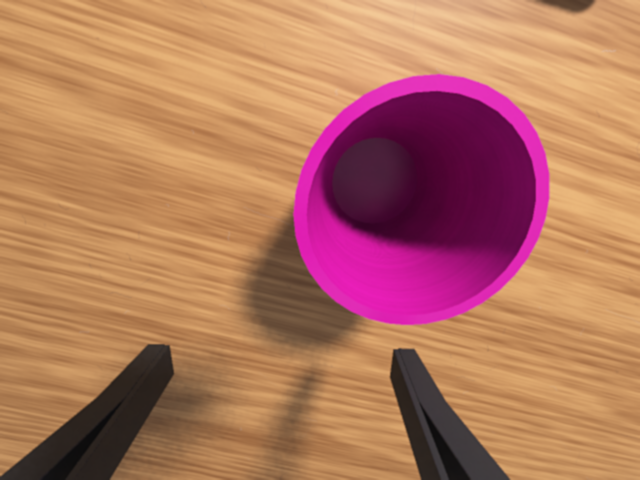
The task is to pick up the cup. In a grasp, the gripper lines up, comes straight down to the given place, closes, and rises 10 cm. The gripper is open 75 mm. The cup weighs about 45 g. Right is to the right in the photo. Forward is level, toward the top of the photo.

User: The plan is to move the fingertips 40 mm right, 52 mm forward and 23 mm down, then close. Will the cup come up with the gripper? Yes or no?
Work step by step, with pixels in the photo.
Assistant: Open fingertips: (289, 195) and (494, 200)
Their height above the table: 42 mm
Way in: clear.
The fingers overlap it by 29 mm from their tips.
Width at the pads: 67 mm
Once gripped, the pads press on it head-on.
Weight: about 45 g
Center of mass: (388, 192), 2 mm horizontally from the middle of where it's gripped
The pads can hold that.
Answer: Yes
